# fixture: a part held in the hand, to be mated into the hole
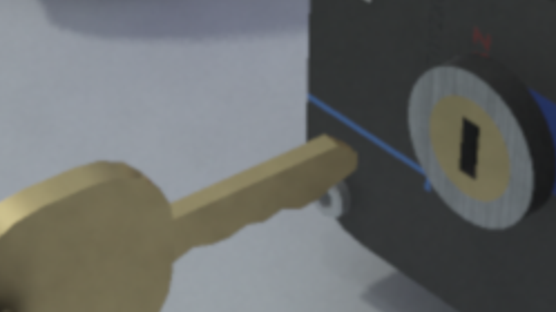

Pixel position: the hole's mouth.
(469, 148)
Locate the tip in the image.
(350, 155)
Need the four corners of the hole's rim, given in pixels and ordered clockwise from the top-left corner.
(462, 115), (480, 126), (476, 181), (458, 169)
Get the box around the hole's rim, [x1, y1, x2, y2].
[458, 115, 480, 181]
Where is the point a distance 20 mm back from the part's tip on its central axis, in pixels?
(206, 220)
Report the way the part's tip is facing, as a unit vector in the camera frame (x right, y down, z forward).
[0.76, -0.41, 0.50]
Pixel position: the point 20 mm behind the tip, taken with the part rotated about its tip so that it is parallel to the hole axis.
(215, 226)
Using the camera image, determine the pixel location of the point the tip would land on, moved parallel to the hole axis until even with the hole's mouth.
(439, 109)
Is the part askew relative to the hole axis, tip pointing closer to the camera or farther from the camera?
closer
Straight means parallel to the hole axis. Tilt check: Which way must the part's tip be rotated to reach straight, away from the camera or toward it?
The tip must be rotated 3° away from the camera.
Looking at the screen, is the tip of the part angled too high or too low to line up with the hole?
Too low
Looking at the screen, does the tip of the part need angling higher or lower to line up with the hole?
Higher
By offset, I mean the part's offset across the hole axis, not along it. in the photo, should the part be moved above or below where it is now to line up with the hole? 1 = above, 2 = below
2
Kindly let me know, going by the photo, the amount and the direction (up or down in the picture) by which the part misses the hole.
Up, 6 mm
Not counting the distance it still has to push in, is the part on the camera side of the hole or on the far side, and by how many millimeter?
On the far side, 2 mm.
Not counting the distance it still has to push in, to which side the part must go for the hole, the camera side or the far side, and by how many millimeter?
To the camera side, 2 mm.
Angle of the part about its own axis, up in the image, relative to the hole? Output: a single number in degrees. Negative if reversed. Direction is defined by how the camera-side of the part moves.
-3
